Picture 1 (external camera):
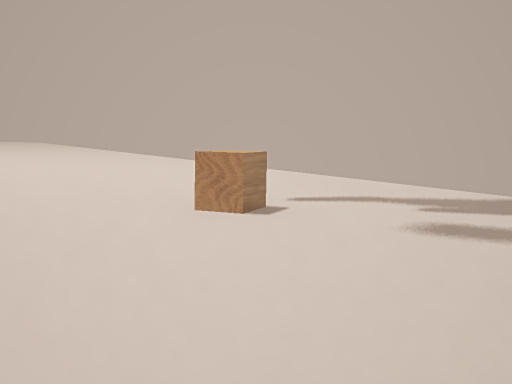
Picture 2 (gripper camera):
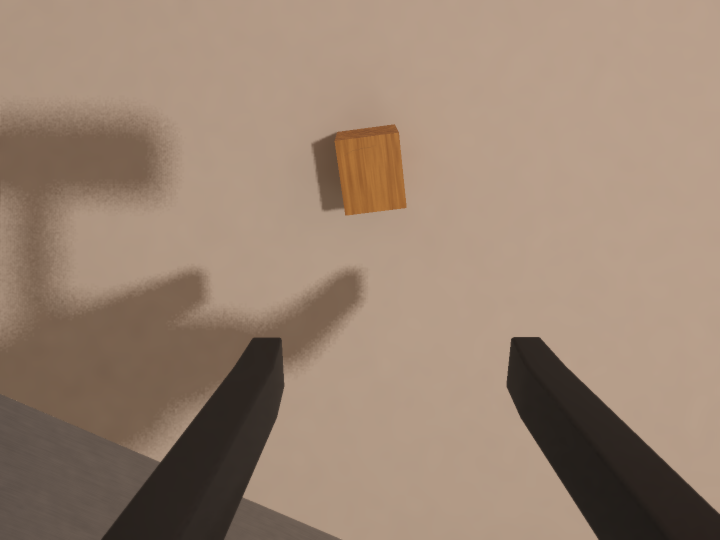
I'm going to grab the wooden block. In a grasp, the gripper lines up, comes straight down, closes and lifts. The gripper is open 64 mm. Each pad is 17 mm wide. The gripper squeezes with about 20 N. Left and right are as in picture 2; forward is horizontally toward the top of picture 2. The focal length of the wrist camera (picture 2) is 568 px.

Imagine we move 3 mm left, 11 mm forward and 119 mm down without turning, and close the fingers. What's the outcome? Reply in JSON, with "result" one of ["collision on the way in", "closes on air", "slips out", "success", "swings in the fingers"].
{"result": "slips out"}

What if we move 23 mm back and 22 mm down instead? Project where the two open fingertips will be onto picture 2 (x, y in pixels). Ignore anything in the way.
(294, 390) and (486, 390)

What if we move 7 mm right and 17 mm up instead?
(303, 397) and (554, 397)

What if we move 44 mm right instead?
(439, 363) and (665, 363)

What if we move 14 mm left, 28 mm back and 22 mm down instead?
(252, 403) and (442, 402)
